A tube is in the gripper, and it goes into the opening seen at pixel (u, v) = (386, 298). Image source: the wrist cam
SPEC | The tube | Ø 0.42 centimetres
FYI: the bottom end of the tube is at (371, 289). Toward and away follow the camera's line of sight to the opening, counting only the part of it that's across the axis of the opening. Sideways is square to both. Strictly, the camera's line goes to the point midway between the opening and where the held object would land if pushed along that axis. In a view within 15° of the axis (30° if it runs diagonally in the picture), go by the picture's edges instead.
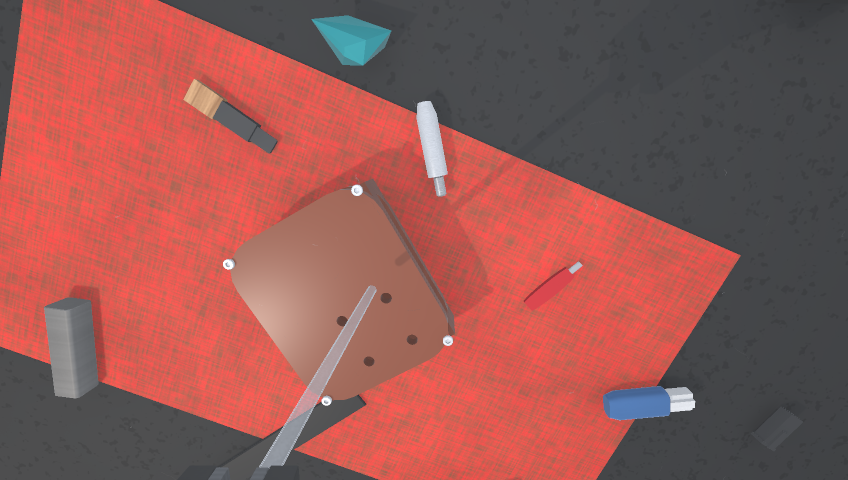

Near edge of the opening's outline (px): (388, 293)
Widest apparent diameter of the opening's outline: 12 px
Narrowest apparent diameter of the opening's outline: 11 px
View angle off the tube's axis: 26 deg
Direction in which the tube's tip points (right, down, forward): [0.05, -0.25, 0.97]
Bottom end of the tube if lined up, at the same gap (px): (381, 310)
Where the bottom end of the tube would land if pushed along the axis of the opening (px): (377, 278)
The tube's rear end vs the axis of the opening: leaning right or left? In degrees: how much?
1 deg left
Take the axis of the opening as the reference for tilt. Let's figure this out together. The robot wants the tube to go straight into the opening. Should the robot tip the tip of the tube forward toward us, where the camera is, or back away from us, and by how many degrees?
Back away from us, 2 degrees.
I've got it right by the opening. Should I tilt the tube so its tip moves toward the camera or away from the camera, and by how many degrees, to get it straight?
Tip away from the camera, 2°
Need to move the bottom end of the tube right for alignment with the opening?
Yes
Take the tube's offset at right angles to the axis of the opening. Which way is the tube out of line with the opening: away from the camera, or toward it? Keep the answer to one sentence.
It is out of line toward the camera.
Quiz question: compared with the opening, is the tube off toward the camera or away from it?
Toward it
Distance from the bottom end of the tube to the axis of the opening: 11 mm
